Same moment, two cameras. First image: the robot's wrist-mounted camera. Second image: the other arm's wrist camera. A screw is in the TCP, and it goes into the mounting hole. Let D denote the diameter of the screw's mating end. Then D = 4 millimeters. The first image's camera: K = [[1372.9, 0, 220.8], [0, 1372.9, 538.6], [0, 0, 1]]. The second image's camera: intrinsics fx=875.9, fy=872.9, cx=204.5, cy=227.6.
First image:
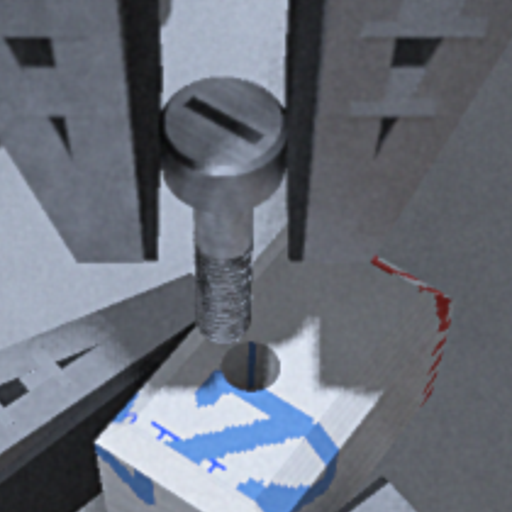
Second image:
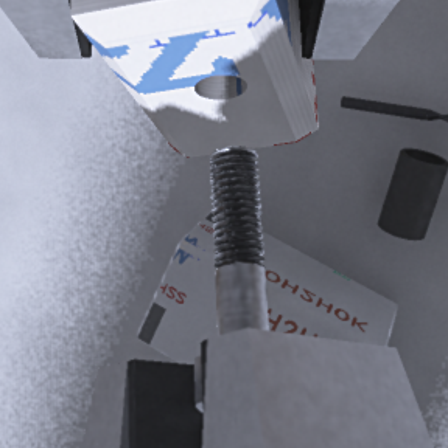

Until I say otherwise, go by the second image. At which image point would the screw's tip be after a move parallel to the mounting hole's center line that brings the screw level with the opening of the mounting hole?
[229, 75]

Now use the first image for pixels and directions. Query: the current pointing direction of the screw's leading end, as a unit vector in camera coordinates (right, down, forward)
[0.00, 0.44, 0.90]

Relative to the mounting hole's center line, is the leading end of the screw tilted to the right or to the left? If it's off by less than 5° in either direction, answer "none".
none

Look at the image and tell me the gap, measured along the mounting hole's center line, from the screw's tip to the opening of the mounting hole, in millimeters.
7 mm

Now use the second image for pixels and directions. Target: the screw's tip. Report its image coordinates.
[233, 155]

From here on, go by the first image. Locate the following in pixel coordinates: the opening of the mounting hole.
[250, 366]

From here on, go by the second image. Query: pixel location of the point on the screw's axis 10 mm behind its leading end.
[240, 274]

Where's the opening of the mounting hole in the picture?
[220, 87]

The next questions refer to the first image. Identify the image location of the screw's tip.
[223, 321]

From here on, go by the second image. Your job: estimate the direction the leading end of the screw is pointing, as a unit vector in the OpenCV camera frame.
[-0.04, -0.95, 0.31]

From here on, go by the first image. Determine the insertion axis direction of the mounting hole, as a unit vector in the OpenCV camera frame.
[0.00, 0.44, 0.90]

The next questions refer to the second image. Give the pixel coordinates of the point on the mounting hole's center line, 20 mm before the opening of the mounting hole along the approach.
[232, 316]

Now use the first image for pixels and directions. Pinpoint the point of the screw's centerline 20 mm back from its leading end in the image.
[223, 123]

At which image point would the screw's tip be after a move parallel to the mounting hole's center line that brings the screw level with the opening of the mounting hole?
[223, 376]

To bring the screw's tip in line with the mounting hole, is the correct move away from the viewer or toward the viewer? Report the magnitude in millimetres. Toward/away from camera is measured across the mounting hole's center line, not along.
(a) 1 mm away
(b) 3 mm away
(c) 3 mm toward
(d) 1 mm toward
a

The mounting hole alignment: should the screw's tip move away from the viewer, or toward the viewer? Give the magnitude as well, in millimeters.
Away, 1 mm

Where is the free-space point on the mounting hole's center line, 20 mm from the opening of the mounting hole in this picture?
[256, 193]
